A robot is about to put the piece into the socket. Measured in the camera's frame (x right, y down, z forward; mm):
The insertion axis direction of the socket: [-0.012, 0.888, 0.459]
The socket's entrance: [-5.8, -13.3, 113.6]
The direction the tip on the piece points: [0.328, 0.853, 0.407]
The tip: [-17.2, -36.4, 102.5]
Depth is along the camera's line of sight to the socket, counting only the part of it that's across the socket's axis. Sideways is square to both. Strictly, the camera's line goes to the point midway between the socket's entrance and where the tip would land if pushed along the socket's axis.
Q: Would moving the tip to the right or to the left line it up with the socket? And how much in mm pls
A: 11.6 mm right
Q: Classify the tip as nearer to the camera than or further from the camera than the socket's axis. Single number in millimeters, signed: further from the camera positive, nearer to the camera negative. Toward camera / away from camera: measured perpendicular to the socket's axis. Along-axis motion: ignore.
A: 2.0
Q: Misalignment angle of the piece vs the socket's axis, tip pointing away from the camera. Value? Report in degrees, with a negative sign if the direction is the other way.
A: -4
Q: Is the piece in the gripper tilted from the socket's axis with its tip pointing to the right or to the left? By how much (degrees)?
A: 20° right
